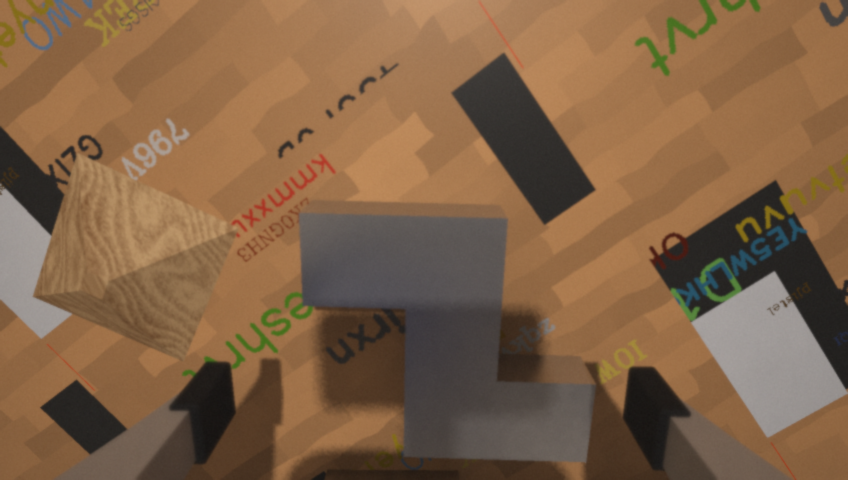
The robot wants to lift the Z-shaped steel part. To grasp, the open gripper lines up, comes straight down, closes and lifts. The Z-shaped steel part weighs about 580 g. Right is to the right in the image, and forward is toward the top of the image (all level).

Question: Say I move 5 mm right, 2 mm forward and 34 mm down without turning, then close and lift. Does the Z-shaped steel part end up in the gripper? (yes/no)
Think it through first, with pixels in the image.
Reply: Open fingertips: [287, 324] and [602, 327]
Their height above the table: 14 mm
Way in: clear.
The fingers overlap it by 4 mm from their tips.
Width at the pads: 28 mm
Once gripped, the pads press on it head-on.
Weight: about 580 g
Center of mass: [451, 332], 5 mm horizontally from the middle of where it's gripped
The pads can hold that.
Answer: yes
